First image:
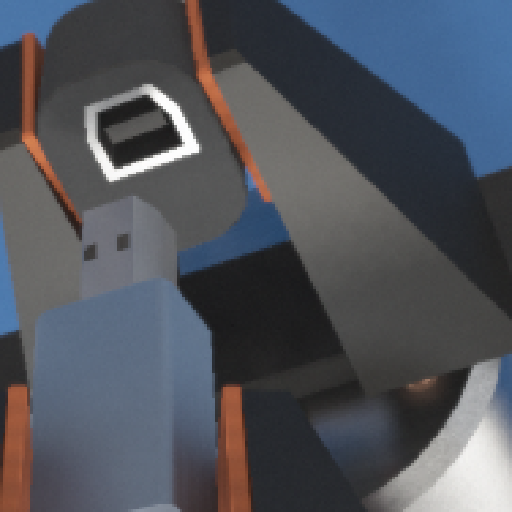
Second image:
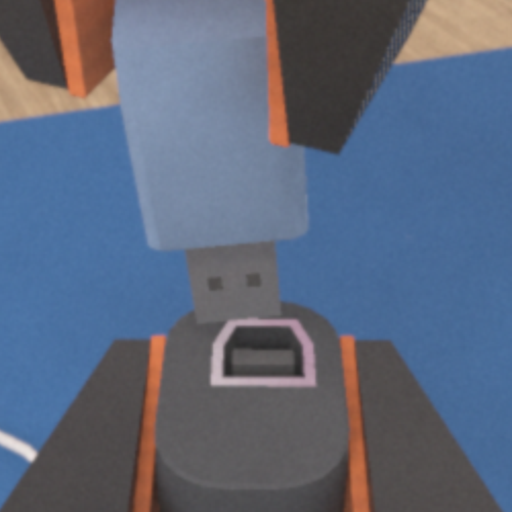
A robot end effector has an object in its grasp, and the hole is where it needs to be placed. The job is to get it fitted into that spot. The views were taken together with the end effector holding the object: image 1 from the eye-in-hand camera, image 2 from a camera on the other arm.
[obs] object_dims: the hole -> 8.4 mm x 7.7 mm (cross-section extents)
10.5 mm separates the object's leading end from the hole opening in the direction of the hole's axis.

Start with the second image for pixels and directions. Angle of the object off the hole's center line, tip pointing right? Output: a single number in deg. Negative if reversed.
4
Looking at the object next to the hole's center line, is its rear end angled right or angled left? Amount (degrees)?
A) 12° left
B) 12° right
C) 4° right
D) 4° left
D
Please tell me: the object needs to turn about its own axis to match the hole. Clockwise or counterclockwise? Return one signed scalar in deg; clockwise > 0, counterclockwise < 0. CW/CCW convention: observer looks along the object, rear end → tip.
3
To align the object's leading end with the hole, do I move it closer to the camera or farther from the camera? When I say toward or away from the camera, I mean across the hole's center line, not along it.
farther
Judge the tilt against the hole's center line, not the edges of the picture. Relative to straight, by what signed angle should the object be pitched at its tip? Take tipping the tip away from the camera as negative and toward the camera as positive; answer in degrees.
+11°
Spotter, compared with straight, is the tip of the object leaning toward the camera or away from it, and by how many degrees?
Away from the camera, 11°
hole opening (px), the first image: (136, 130)
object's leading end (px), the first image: (124, 222)
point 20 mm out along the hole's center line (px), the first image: (135, 253)
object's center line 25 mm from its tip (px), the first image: (123, 447)
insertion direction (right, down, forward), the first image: [0.01, -0.49, 0.87]
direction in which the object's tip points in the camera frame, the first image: [0.00, -0.66, 0.75]
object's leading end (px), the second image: (237, 291)
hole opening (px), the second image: (263, 351)
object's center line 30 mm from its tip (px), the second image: (207, 44)
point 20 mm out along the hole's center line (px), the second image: (265, 191)
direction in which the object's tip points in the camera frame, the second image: [0.06, 0.79, 0.61]
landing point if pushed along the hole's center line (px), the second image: (237, 372)
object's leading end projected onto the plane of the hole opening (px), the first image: (125, 160)
